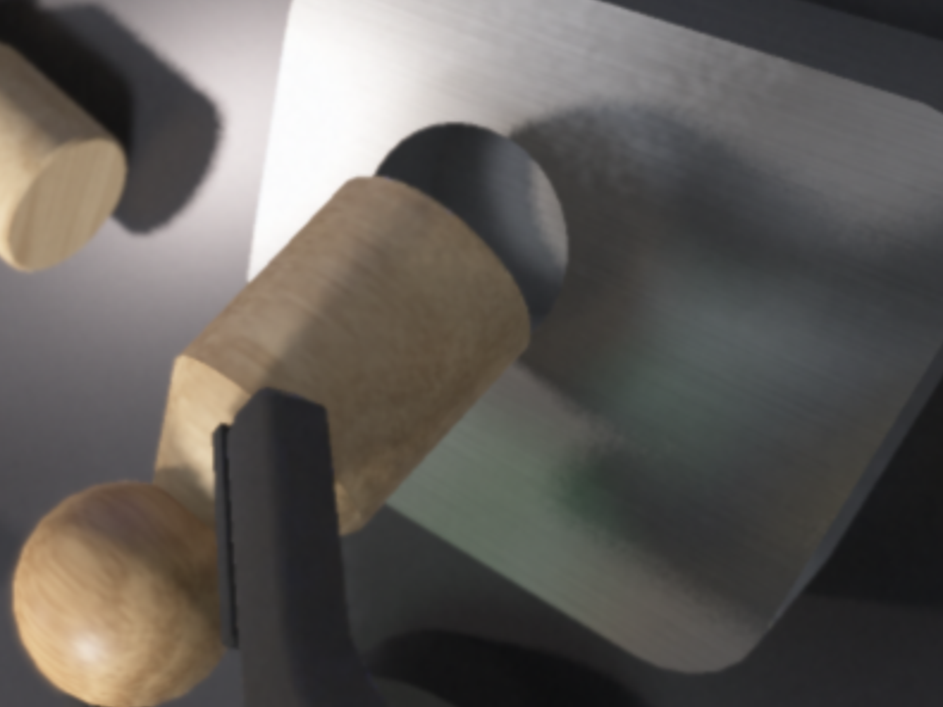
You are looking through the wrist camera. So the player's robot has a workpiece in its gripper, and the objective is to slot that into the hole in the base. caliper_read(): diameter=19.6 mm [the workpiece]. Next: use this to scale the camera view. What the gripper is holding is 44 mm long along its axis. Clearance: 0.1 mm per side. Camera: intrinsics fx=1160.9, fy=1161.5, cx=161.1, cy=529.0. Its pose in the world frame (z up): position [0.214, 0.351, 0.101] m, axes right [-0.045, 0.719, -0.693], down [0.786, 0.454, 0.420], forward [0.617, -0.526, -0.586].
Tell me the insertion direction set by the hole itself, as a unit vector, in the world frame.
[0.00, 0.00, -1.00]
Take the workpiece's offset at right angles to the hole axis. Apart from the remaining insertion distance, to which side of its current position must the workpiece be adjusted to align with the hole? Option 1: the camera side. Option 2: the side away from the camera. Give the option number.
2
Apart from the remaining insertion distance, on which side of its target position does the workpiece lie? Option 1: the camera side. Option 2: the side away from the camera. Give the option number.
1
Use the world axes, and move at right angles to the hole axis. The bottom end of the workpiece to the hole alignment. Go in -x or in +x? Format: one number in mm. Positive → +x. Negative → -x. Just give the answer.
0.9
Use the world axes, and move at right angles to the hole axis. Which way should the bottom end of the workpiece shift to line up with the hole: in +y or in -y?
-y
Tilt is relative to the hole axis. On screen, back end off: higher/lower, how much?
Lower, 19°
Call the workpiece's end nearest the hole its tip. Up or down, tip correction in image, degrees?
Down 19°
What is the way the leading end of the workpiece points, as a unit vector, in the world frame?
[-0.56, 0.12, -0.82]
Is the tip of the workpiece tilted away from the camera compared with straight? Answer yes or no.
no
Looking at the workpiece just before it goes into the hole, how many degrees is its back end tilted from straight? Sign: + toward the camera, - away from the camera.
-29°
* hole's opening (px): (457, 243)
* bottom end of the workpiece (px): (434, 265)
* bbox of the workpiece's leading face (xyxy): [346, 176, 529, 348]
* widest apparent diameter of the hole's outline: 236 px
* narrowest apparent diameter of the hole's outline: 201 px
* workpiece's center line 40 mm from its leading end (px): (90, 635)
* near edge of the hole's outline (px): (554, 192)
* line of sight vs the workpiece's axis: 68 degrees
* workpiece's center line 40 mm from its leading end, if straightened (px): (60, 458)
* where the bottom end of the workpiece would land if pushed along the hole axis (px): (481, 241)
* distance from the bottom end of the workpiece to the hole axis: 2.3 mm
